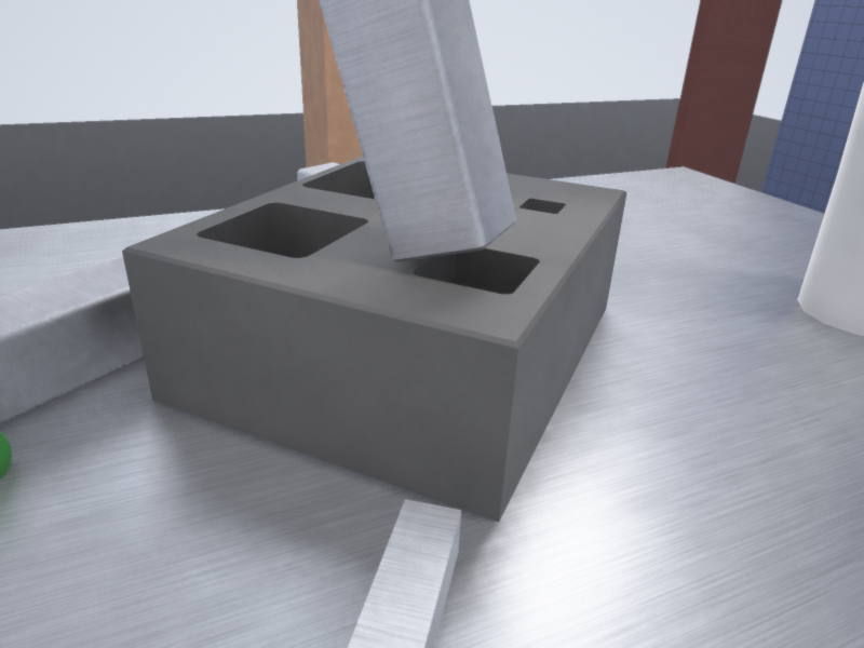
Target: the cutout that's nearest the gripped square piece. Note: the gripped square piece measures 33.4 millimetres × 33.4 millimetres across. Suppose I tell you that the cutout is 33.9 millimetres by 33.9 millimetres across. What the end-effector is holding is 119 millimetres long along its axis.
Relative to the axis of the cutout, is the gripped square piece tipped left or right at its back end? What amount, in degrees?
Left, 17°

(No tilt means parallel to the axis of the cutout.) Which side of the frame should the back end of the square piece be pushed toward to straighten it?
Right

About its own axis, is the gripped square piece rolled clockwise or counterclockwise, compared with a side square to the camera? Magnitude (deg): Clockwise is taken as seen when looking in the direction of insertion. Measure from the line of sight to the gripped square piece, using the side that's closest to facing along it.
Clockwise, 26°

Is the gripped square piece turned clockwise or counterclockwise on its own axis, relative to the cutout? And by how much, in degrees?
0°

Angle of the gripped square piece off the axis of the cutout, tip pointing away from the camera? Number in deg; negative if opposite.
-8

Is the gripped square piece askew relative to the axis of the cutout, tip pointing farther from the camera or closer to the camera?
Closer

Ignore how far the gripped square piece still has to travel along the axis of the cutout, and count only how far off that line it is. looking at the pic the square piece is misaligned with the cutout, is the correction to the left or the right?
to the right

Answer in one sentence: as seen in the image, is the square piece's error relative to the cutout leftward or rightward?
Its error is leftward.

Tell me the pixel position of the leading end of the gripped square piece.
[456, 242]

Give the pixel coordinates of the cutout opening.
[478, 266]

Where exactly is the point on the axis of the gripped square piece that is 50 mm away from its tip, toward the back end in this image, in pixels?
[417, 85]

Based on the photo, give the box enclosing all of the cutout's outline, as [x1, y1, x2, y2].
[409, 241, 542, 296]

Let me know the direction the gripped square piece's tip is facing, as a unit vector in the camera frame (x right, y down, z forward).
[0.25, 0.92, 0.31]

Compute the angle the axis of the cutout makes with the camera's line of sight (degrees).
68°

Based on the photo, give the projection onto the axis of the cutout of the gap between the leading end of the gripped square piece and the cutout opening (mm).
7 mm

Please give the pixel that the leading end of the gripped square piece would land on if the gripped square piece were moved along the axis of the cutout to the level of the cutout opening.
[455, 262]

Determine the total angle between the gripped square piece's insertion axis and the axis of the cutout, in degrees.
19°
